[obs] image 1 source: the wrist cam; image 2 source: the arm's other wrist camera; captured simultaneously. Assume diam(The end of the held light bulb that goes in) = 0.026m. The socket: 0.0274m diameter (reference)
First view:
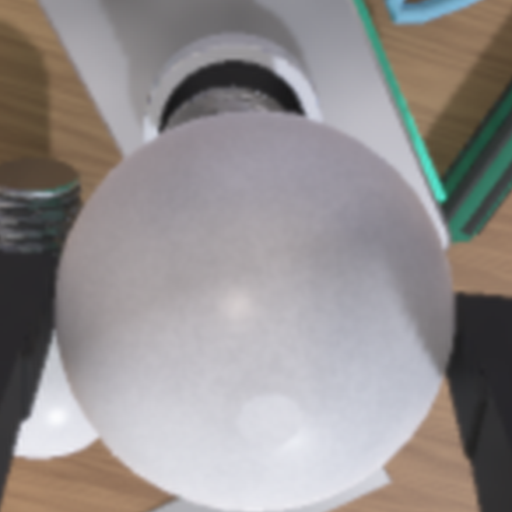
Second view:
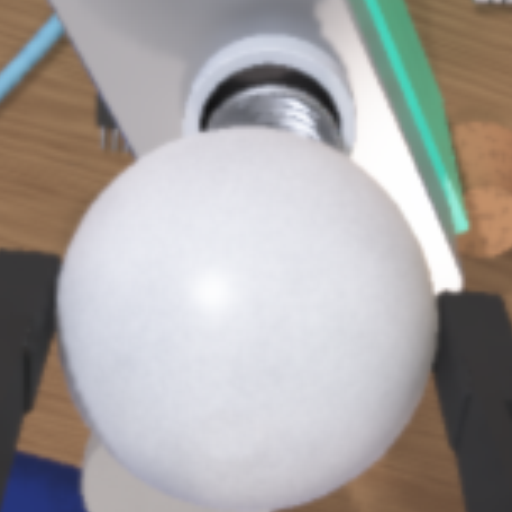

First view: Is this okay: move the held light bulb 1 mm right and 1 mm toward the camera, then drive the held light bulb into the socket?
Yes. It's already straight, so go ahead.
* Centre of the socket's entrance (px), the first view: (233, 133)
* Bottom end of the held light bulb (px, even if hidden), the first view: (229, 153)
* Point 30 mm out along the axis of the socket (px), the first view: (238, 197)
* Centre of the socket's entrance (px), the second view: (269, 132)
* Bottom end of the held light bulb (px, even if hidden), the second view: (272, 149)
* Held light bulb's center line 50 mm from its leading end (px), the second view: (250, 290)
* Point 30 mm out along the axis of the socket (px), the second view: (263, 207)
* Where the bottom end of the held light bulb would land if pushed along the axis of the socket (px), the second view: (274, 129)
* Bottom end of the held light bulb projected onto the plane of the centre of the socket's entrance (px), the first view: (228, 136)
